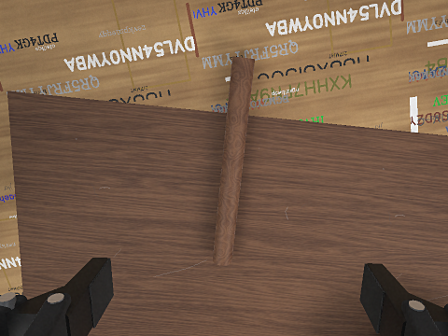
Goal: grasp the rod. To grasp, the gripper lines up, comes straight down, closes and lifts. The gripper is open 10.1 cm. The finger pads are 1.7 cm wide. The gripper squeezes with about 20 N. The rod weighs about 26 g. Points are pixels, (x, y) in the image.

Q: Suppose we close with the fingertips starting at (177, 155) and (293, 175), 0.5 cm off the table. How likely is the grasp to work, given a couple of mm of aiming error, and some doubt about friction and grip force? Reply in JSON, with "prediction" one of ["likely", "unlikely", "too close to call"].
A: {"prediction": "likely"}
